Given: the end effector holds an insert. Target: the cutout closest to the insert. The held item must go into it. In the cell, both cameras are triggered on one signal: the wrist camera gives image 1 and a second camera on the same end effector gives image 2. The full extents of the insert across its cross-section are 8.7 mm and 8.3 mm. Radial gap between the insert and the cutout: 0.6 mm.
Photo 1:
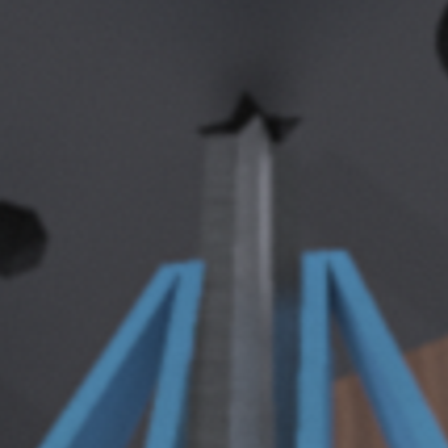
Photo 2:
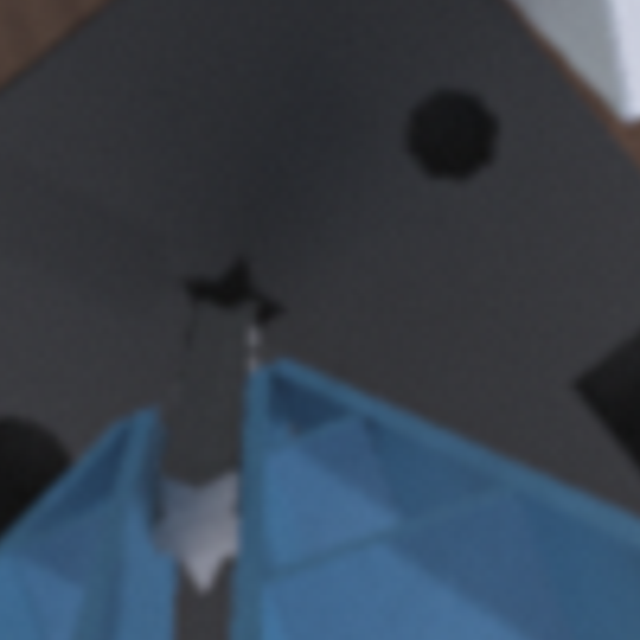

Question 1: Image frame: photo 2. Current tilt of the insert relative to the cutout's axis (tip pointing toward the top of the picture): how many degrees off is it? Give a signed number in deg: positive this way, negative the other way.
0.5
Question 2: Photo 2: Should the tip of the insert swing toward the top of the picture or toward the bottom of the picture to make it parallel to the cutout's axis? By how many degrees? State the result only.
0.5° down
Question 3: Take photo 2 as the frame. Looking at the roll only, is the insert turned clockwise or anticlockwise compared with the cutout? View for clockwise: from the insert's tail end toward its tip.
Clockwise
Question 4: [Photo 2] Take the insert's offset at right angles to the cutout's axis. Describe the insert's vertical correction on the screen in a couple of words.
Move it up
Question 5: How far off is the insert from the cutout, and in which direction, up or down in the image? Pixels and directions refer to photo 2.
1 mm down
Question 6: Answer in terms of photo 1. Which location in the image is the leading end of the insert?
(249, 157)
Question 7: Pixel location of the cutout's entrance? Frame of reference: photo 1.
(250, 139)
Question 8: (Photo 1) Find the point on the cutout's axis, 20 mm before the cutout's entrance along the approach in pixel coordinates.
(248, 255)
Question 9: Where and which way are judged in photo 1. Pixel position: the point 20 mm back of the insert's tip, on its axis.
(247, 280)
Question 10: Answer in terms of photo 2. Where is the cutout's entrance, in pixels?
(229, 311)
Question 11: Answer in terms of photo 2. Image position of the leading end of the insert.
(230, 338)
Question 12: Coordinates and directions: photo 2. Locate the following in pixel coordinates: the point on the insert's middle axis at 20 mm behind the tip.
(220, 403)
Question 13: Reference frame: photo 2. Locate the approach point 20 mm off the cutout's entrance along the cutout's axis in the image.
(219, 368)
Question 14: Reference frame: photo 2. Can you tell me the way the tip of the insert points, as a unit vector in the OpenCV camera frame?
[0.06, -0.02, 1.00]
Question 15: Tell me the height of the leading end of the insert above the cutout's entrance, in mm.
6
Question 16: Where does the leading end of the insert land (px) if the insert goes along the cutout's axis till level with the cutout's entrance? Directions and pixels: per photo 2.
(233, 323)
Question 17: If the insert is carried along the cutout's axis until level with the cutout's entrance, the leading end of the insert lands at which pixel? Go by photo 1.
(249, 128)
